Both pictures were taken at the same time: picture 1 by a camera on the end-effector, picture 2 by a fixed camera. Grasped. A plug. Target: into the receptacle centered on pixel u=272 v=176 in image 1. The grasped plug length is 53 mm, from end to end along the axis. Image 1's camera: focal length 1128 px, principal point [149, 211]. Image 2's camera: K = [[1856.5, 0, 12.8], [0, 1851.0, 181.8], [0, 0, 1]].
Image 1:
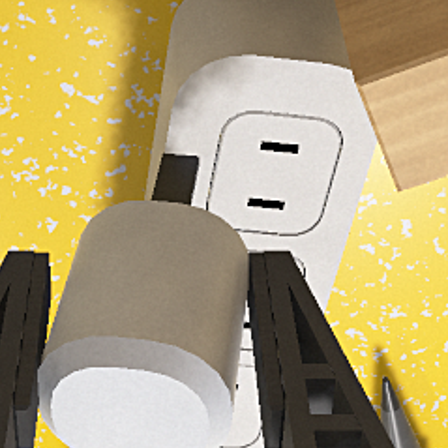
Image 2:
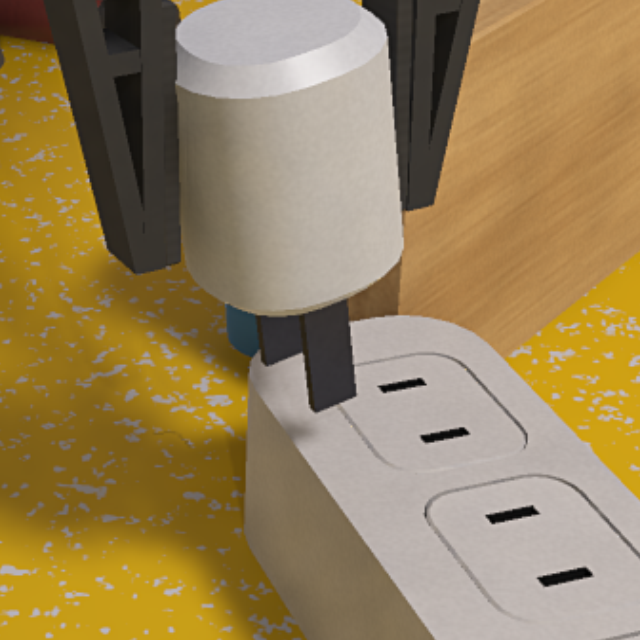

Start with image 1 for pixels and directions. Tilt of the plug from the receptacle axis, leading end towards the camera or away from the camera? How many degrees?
Away, 2°
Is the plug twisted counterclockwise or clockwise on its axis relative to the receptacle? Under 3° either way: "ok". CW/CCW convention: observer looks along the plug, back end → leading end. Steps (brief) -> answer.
Across its leading end, its midline runs from [162, 185] to [199, 189]
Matched to the receptacle, that would run from [162, 183] to [198, 190]
So it's rolled about 7° counterclockwise
So: Counterclockwise
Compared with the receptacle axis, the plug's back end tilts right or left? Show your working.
Leading end at [180, 187]
50 mm back along its center line: [133, 401]
If it were straight, that would be at [185, 409]
The difference has a component of 50.6 px left
At about 7.27 px/mm, that's 50.6 / 7.27 = 7.0 mm
Its back end leans asin(7.0 / 50) = 8° that way, so its leading end points right
So: Left
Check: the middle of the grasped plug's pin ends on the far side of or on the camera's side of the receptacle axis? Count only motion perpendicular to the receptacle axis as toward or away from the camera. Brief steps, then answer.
Image 1: leading end at [180, 187], receptacle at [272, 176]
Image 2: leading end at [308, 380], receptacle at [423, 409]
Let g be the gap along the axis, d the offset away from image 1's camera, and s the offset to the right in image 1
s ≈ -16.2 mm
In image 1 it looks -0.1 mm out along the axis: 0.61 g + 0.79 d + 0.05 s = -0.1
In image 2 it looks 2.3 mm out along the axis: 0.83 g - 0.41 d + 0.37 s = 2.3
Solving: g = 7.6 mm, d = -4.9 mm
So: Camera's side
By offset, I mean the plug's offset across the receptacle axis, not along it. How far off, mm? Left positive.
16.2 mm
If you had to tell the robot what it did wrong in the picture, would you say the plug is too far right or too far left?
I'd say it's too far left.
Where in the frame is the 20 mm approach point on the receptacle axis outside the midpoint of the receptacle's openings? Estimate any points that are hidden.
[281, 249]
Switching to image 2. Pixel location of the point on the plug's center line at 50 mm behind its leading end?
[270, 48]
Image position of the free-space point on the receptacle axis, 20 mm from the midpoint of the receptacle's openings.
[433, 284]
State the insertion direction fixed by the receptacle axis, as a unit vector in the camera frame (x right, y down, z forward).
[0.03, 0.89, 0.46]
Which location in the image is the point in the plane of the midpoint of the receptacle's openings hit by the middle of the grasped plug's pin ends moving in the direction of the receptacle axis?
[306, 427]
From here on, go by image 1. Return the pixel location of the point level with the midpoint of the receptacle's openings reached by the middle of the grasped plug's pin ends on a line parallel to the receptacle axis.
[180, 161]
